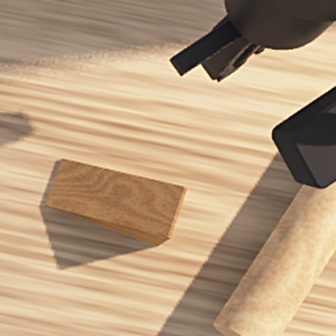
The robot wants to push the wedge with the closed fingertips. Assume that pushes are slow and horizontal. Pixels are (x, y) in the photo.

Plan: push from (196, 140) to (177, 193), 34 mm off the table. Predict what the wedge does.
It slides, and turns clockwise by about 15° (seen from above).

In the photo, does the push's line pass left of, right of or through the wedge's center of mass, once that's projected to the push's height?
Right of it

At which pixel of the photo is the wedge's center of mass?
(129, 204)

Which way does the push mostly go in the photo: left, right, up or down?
down
